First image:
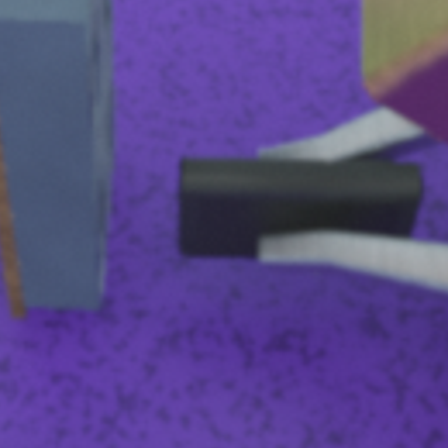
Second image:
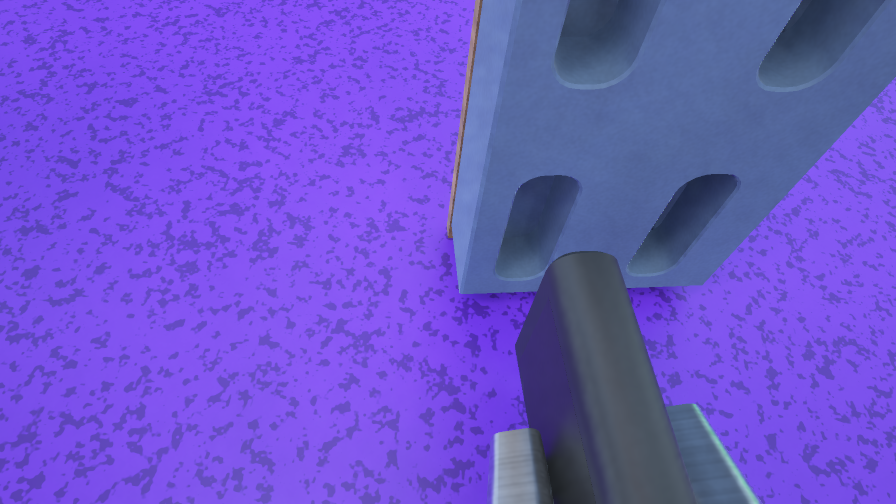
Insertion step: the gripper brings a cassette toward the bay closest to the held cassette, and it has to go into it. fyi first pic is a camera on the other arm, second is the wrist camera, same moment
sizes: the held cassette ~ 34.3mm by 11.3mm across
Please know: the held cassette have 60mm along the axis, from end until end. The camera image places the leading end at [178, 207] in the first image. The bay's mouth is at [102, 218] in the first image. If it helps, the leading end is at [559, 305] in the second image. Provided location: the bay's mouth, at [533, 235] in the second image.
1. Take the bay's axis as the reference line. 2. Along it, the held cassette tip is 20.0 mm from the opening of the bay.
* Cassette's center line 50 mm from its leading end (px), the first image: [371, 213]
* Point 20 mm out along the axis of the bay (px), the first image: [177, 221]
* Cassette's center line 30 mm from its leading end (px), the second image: [603, 489]
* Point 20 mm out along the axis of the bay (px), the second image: [552, 322]
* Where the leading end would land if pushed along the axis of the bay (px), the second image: [538, 214]
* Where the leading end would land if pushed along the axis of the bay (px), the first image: [102, 204]

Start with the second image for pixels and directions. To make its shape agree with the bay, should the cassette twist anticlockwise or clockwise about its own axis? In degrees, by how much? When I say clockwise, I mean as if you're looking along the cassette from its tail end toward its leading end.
0°

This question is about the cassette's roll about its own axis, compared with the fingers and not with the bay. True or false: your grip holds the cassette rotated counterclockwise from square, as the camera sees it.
False

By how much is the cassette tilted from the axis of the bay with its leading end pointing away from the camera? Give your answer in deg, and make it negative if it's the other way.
1

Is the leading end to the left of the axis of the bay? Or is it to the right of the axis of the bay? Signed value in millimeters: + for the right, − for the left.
1.8

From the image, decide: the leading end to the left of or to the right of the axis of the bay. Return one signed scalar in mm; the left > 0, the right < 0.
-1.8

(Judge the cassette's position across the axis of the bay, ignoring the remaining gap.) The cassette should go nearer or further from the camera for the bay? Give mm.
Further, 6.5 mm.

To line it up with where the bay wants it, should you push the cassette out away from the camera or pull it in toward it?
Push out

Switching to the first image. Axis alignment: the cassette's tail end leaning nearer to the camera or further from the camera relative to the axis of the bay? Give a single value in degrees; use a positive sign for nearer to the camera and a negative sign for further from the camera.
1

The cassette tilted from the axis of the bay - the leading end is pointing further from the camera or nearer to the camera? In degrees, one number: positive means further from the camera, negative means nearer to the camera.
1
